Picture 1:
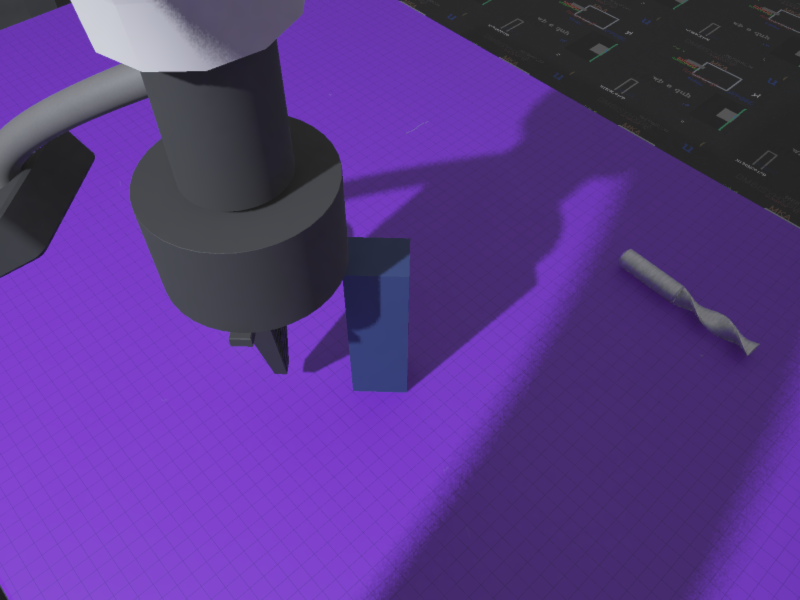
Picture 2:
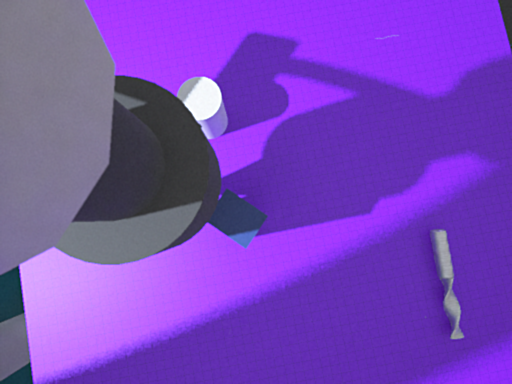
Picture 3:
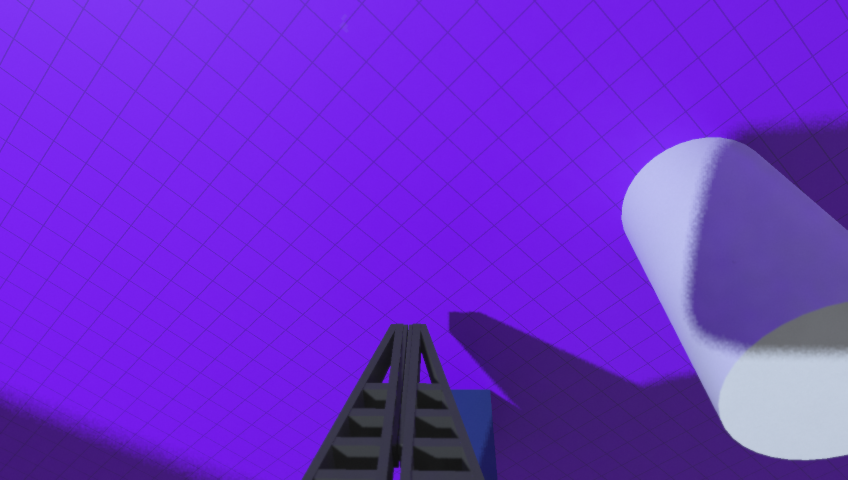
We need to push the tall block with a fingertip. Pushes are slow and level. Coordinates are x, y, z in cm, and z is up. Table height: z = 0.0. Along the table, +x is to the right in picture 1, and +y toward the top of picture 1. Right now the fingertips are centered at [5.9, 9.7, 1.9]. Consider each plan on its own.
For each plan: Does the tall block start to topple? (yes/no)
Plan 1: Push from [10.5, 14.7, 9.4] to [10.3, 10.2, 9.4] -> yes
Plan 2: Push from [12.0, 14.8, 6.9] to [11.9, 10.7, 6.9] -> yes
